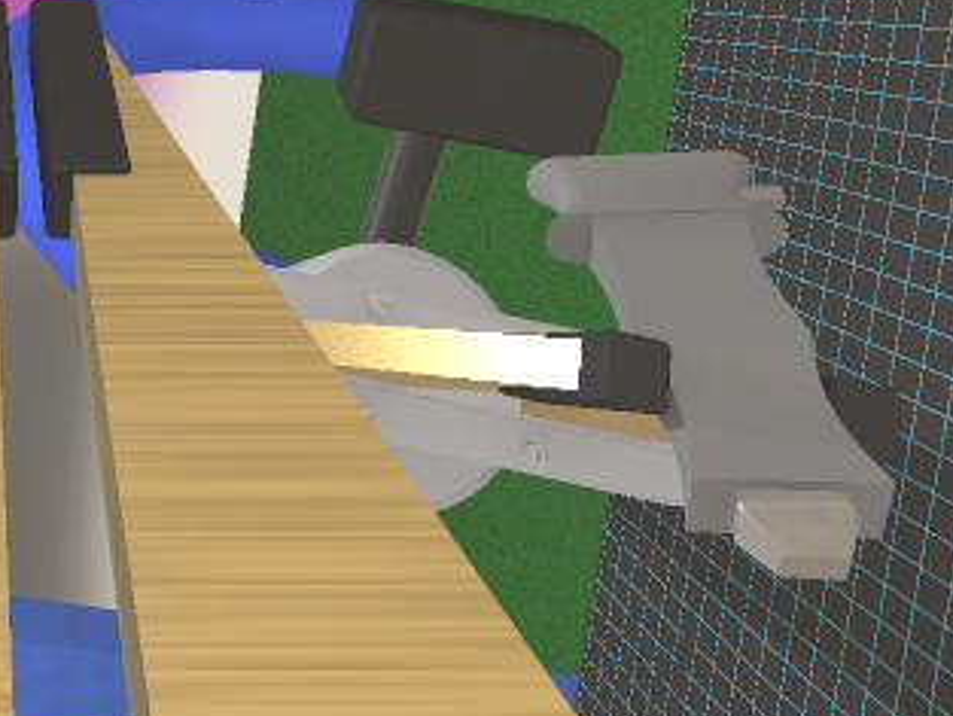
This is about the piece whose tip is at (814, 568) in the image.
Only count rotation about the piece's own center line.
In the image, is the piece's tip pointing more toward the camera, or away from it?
toward
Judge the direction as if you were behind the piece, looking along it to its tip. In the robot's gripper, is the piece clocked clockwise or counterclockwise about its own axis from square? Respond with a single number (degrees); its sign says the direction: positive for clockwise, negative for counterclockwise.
17
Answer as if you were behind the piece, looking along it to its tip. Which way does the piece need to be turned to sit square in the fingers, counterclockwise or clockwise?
counterclockwise
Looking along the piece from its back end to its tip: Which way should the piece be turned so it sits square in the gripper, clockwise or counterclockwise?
counterclockwise
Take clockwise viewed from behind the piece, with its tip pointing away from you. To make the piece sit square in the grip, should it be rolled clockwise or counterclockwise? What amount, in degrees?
counterclockwise, 17 deg
